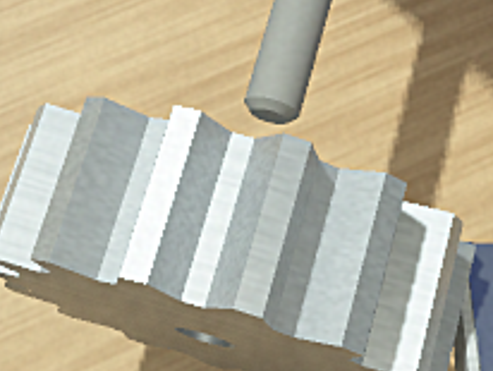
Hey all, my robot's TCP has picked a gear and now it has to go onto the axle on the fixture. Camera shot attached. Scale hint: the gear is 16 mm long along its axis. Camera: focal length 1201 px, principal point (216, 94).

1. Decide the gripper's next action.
It's lined up and straight, so push it straight on.
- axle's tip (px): (269, 116)
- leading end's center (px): (247, 192)
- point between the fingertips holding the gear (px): (222, 251)
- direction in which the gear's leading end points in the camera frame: [0.28, -0.91, 0.31]
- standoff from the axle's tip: 9 mm
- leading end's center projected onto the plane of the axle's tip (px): (269, 116)
